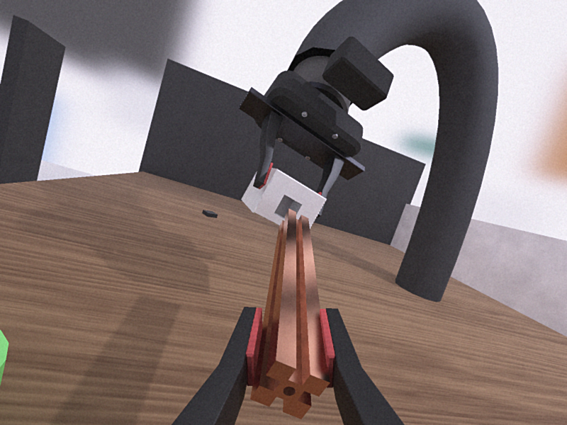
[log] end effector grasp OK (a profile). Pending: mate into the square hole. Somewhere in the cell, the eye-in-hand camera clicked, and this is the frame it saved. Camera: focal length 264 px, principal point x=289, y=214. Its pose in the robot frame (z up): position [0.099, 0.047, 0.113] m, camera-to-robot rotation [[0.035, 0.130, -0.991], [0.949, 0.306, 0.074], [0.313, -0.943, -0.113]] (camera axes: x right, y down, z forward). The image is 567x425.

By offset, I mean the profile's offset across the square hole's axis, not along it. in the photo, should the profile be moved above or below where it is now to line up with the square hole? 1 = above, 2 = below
1
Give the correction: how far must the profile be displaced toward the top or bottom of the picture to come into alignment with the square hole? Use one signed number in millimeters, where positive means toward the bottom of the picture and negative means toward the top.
-5.0 mm
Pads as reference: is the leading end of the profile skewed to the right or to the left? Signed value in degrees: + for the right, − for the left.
1
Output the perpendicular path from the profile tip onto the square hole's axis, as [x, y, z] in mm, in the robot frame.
[-0.4, 1.1, 5.7]
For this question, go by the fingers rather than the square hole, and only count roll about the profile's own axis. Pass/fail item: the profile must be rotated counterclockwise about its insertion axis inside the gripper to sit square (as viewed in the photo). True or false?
True
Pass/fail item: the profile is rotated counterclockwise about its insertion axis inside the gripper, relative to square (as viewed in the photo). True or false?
False
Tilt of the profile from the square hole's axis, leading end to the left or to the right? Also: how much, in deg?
19° right
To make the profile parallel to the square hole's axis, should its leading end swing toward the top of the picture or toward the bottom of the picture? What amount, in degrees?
6° down
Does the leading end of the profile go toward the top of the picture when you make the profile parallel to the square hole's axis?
No
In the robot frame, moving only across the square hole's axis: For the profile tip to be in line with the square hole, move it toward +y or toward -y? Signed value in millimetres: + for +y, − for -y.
1.1
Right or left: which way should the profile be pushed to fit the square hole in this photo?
It should be pushed to the right.
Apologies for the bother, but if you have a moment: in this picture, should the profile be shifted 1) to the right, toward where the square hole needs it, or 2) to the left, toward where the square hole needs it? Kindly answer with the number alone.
1
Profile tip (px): x=293, y=222
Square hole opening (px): x=288, y=209
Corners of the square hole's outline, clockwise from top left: x=284, y=194, x=302, y=204, x=291, y=223, x=273, y=213
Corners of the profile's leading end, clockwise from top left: x=288, y=208, x=308, y=218, x=298, y=236, x=278, y=226
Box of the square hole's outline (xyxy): [273, 194, 302, 223]
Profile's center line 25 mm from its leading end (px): x=293, y=237
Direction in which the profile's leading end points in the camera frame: [0.02, -0.32, 0.95]
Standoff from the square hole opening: 21.4 mm
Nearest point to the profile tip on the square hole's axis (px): x=297, y=215
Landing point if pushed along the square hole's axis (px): x=284, y=215
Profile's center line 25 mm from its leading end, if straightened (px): x=307, y=232
